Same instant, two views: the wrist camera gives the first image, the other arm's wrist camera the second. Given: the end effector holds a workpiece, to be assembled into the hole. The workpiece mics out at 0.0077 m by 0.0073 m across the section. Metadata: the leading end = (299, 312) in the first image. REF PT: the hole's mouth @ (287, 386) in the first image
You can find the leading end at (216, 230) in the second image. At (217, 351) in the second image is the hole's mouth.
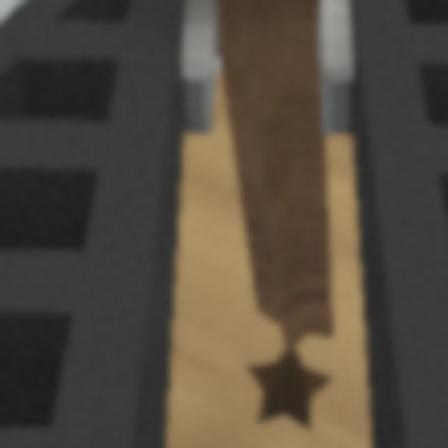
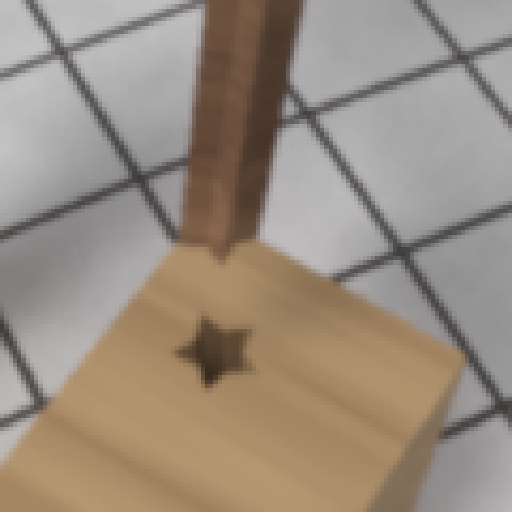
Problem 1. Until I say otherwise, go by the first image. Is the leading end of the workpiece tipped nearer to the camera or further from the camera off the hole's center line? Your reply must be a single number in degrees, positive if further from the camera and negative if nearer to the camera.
-1
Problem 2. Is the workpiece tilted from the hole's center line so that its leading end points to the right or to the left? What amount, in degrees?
right, 4°
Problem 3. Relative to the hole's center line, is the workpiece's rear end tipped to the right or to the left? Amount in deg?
left, 4°
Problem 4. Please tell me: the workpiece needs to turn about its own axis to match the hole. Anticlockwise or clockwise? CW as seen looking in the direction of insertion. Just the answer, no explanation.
clockwise
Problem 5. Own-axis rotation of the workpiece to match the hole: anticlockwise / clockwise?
clockwise
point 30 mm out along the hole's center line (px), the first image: (293, 283)
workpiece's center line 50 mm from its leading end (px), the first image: (273, 31)
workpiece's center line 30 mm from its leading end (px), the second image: (246, 29)
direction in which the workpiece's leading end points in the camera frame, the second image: [-0.08, 0.31, 0.95]
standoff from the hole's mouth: 2.3 cm
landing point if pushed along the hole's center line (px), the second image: (211, 350)
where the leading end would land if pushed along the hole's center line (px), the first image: (293, 387)
